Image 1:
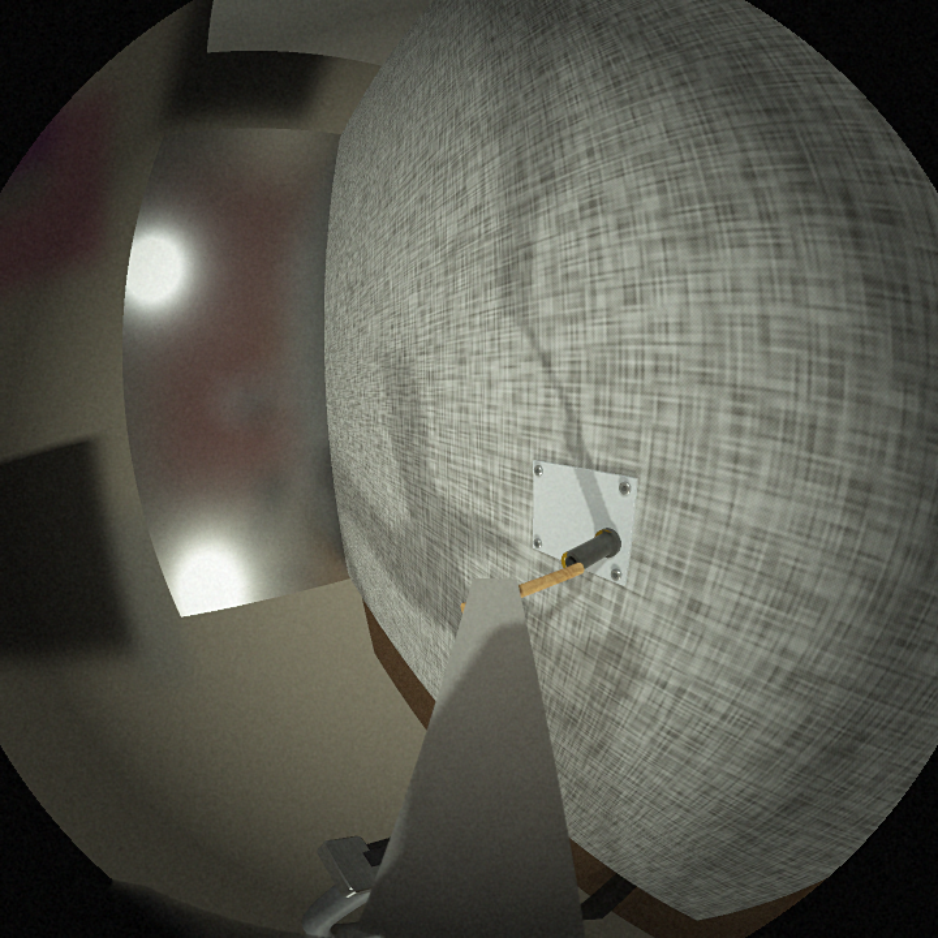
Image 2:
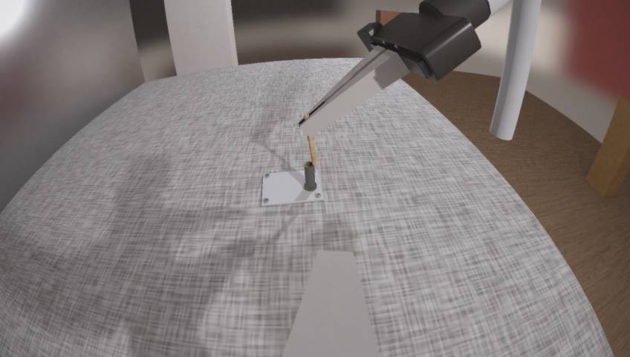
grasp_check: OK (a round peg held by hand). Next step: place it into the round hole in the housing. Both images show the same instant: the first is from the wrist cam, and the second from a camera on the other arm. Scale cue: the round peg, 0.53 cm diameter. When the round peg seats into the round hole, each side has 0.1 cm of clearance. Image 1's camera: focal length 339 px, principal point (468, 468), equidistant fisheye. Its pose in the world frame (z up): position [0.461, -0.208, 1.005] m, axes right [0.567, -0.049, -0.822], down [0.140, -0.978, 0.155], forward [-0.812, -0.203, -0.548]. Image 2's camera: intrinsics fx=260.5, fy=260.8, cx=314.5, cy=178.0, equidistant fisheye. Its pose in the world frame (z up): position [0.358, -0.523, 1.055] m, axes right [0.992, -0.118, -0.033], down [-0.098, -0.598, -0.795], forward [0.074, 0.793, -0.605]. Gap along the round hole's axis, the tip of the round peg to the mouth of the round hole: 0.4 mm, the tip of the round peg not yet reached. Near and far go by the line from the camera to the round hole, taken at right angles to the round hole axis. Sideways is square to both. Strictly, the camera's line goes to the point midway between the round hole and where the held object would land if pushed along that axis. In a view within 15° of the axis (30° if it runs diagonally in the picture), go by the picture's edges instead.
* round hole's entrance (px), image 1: (570, 563)
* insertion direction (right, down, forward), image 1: [0.82, -0.15, 0.55]
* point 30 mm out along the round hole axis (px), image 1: (523, 587)
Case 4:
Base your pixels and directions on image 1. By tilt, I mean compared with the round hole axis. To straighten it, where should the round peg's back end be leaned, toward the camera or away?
It should be leaned toward the camera.
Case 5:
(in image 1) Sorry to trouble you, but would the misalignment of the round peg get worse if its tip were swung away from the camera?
No
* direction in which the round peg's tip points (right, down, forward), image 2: [0.14, 0.80, 0.58]
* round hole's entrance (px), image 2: (309, 164)
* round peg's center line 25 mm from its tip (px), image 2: (311, 144)
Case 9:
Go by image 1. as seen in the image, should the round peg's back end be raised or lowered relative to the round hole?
it should be lowered.
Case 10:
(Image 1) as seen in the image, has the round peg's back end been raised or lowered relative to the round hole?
it's been raised.
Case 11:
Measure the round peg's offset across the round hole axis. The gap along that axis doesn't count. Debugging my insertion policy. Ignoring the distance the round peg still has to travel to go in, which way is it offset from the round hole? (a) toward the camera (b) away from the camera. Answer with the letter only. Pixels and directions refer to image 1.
a
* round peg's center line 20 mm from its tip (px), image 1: (546, 581)
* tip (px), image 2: (314, 163)
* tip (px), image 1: (579, 568)
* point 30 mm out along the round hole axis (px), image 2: (307, 140)
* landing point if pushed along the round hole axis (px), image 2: (314, 163)
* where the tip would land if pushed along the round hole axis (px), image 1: (580, 567)
